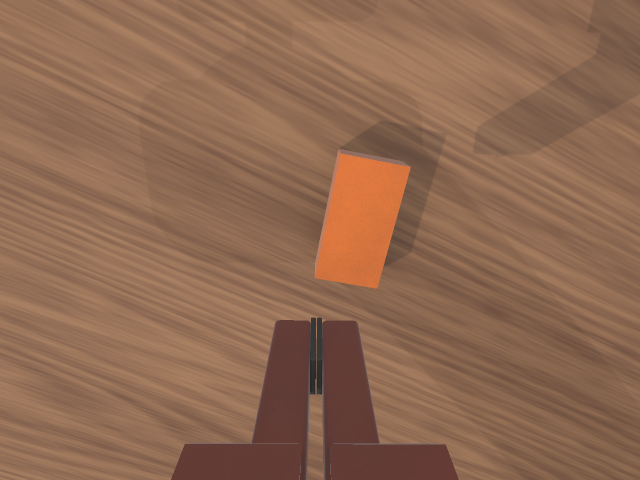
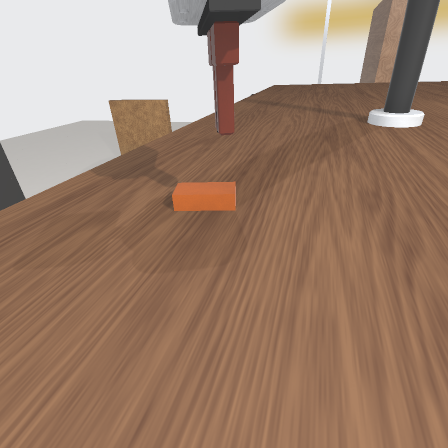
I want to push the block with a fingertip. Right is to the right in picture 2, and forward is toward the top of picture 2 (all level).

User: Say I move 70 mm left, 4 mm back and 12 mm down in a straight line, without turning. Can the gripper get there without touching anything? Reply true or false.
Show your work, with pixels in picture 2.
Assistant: Path of the gripper's tip: (224, 132) to (131, 153)
Height above the table: 64 mm to 52 mm
Nothing is in the way.
Answer: true
